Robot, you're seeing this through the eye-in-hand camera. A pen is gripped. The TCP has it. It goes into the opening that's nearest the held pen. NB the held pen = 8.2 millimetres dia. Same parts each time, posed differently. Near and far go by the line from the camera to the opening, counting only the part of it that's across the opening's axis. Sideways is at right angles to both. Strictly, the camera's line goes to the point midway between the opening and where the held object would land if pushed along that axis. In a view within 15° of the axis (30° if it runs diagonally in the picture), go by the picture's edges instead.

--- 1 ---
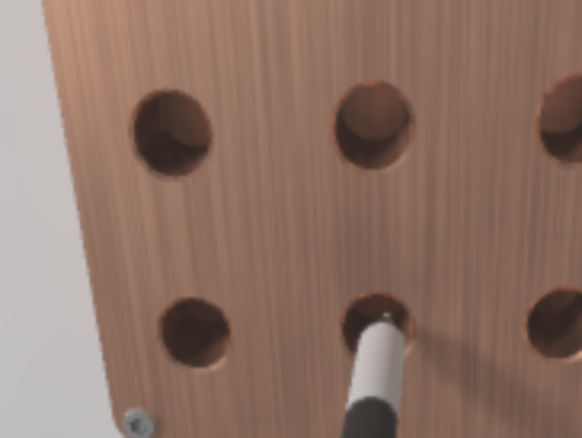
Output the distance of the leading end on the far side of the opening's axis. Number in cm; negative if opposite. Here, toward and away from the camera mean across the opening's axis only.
-0.4
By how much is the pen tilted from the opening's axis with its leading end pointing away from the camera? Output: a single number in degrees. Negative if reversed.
0

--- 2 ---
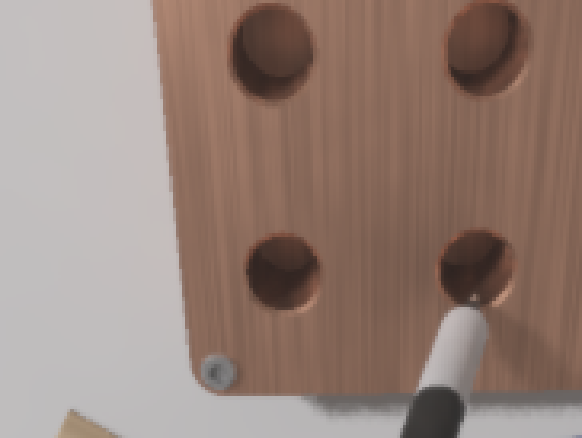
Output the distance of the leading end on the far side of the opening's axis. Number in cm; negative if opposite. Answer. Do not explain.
0.4

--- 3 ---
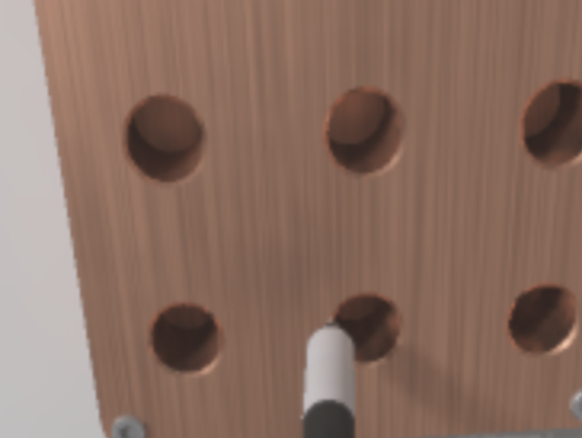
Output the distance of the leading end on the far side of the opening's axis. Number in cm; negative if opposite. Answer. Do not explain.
-0.6

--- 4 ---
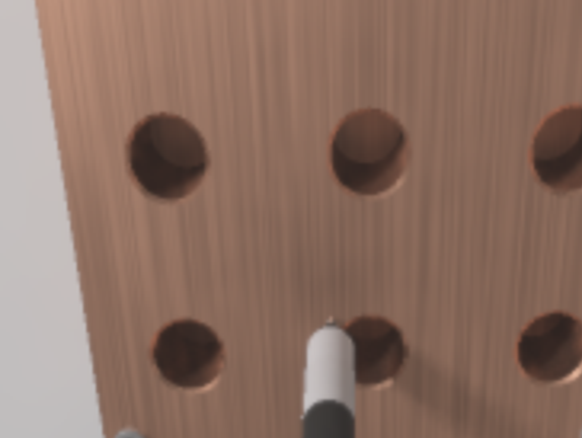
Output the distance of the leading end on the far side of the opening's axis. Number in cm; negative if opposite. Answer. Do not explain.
-0.7
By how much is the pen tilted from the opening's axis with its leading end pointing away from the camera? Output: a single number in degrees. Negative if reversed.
0

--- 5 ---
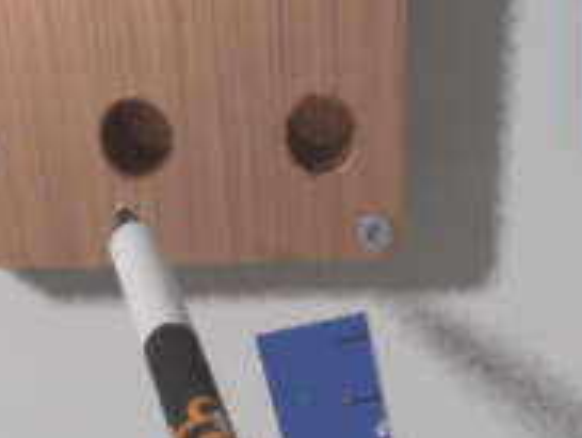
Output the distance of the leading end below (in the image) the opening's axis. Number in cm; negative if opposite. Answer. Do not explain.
0.4
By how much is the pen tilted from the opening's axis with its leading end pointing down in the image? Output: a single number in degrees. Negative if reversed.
-10

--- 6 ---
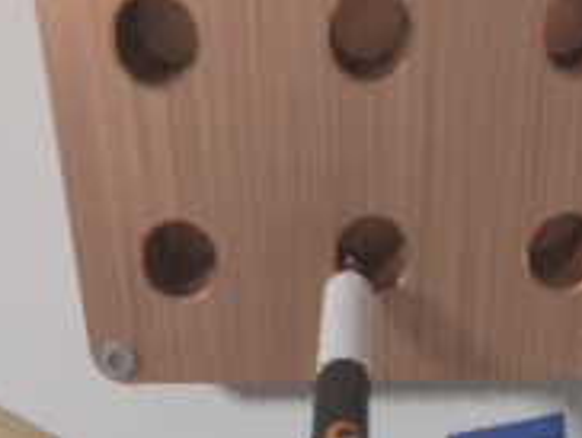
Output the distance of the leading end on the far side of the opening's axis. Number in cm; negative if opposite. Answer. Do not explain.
0.0
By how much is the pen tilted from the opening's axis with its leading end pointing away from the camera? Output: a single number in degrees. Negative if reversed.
-5

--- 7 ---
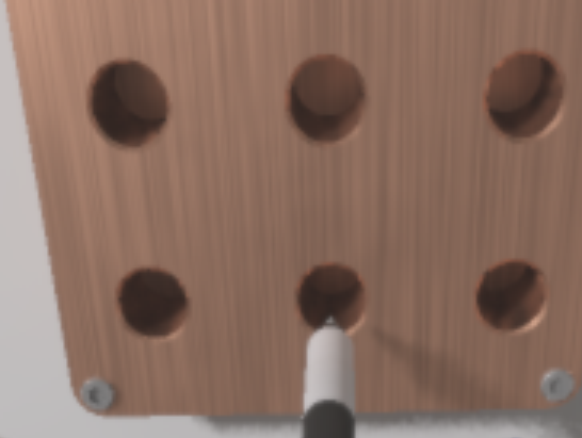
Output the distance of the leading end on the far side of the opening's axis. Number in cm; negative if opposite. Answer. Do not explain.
0.0
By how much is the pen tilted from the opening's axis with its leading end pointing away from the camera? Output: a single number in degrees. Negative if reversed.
0

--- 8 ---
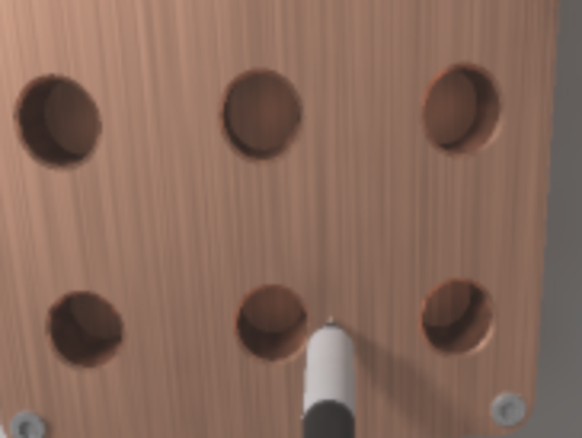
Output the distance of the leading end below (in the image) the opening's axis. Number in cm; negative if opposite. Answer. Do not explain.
-0.1
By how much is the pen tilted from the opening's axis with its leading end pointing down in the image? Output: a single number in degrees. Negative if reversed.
-7
